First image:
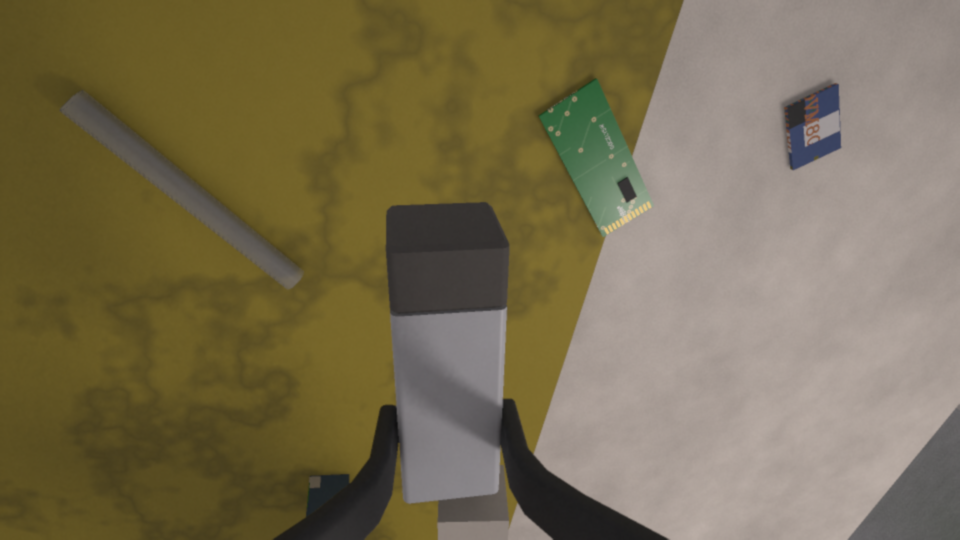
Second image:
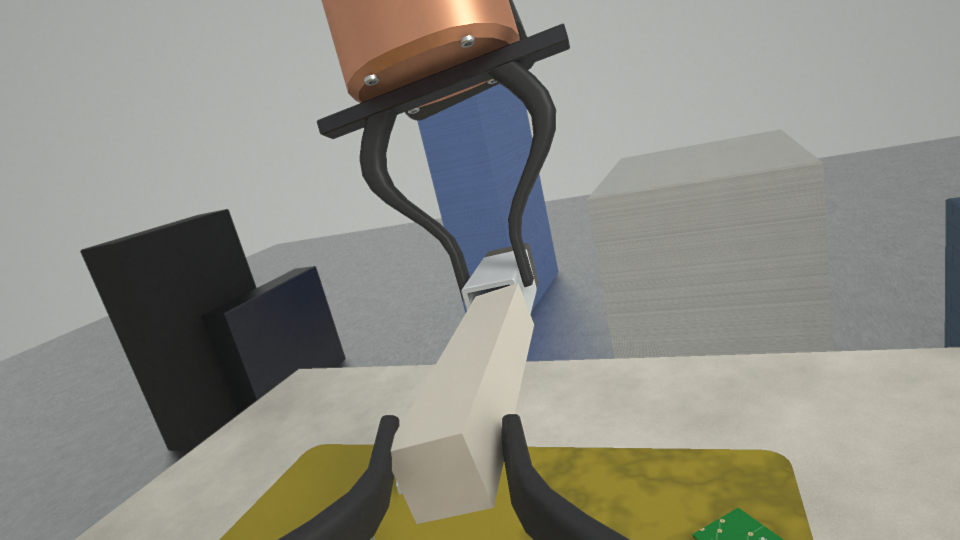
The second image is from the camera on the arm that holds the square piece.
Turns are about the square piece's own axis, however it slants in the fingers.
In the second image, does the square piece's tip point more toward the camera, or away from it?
Away
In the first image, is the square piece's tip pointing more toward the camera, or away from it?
Toward
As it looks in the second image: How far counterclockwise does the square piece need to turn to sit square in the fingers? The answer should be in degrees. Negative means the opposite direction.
-22
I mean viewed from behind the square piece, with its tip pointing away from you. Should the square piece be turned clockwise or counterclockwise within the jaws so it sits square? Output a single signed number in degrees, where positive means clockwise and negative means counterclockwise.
22
